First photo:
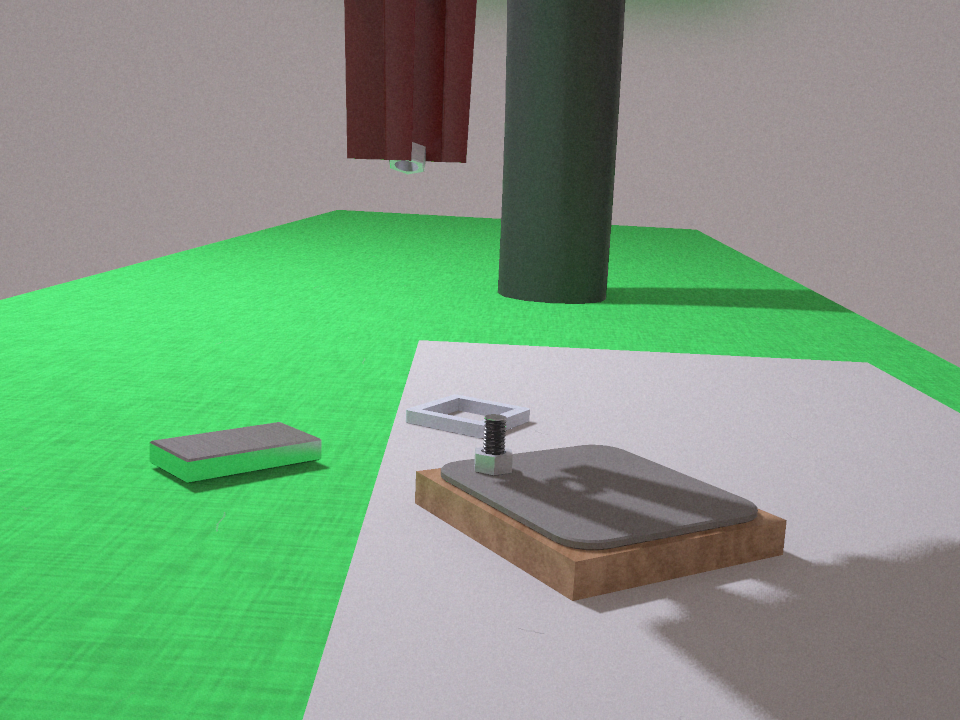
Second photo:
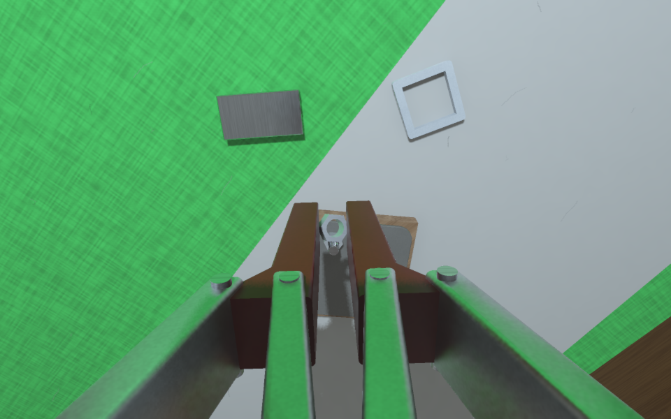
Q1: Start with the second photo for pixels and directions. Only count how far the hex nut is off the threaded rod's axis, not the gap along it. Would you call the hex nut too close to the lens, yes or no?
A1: Yes
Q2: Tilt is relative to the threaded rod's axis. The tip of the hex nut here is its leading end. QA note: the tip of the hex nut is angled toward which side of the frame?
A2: Left
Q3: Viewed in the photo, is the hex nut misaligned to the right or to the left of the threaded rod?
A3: Left
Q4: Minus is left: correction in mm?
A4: 1.1 mm
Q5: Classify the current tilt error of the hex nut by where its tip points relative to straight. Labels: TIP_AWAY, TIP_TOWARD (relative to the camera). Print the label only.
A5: TIP_AWAY
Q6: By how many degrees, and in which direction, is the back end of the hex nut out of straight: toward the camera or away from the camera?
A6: 19°, toward the camera
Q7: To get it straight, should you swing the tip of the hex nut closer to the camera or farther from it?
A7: closer
